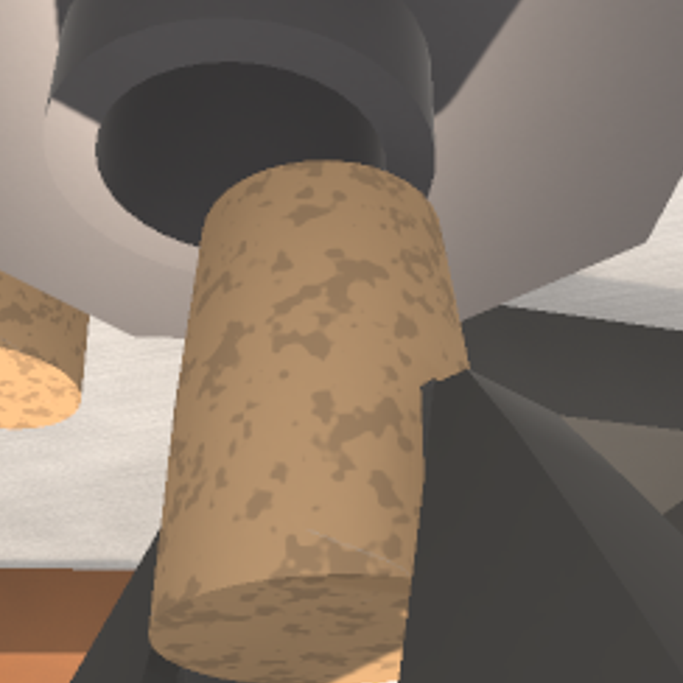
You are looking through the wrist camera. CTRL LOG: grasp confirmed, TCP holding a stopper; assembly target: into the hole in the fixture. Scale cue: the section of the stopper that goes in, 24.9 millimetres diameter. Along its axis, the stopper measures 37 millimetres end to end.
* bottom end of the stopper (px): [322, 243]
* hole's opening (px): [241, 169]
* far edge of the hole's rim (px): [243, 253]
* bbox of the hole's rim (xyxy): [96, 62, 384, 253]
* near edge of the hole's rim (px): [240, 62]
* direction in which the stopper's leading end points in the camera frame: [-0.03, -0.84, 0.53]
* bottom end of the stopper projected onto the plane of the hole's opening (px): [322, 215]
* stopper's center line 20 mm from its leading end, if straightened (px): [319, 439]
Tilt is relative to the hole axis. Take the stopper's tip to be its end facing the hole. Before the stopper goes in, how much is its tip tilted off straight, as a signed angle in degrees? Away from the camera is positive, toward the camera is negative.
+2°
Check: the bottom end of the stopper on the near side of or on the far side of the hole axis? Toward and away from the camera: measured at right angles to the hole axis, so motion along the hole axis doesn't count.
far side
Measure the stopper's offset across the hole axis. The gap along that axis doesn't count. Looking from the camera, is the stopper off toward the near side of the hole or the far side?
Far side
